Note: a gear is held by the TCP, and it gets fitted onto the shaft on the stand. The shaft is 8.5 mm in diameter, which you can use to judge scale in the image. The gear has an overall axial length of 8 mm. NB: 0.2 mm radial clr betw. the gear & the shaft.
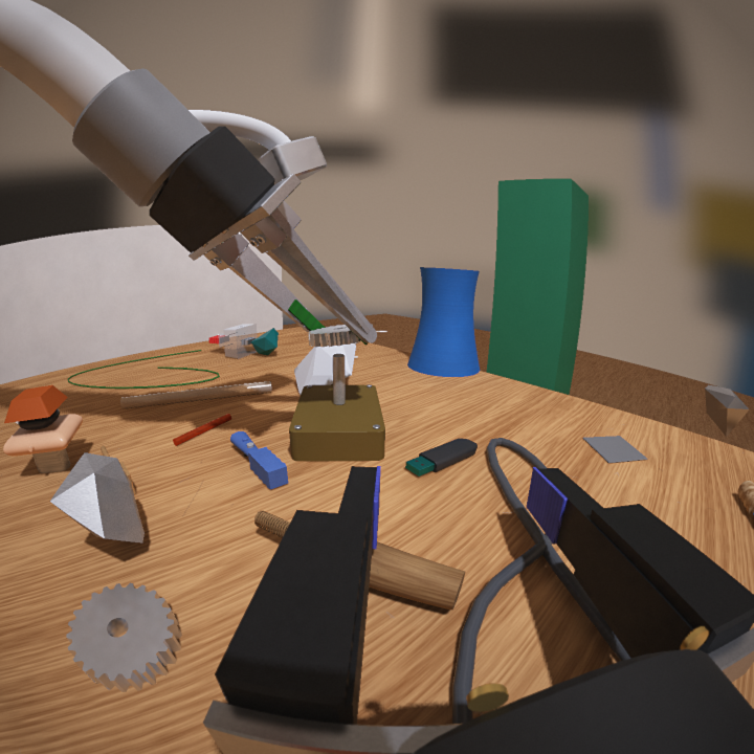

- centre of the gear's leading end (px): [341, 340]
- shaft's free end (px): [338, 354]
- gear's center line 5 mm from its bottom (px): [340, 333]
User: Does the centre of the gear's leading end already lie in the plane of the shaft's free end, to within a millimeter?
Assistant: no
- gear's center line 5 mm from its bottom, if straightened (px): [341, 333]
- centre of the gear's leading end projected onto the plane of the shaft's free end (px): [341, 354]
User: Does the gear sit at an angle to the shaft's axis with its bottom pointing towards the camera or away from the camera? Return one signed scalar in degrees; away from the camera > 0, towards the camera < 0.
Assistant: -3
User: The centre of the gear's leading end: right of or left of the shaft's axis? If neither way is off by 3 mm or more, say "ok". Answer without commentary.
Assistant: ok
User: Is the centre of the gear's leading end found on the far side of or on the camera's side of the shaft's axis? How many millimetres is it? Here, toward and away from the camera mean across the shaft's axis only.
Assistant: Hard to tell from this view: somewhere between 5 mm to the camera's side and 8 mm to the far side. I'd look again from closer, or from another side.
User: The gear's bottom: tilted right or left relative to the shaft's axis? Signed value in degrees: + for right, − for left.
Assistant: 7
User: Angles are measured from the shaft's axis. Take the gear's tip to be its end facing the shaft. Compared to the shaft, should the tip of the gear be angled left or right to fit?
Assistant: Left.
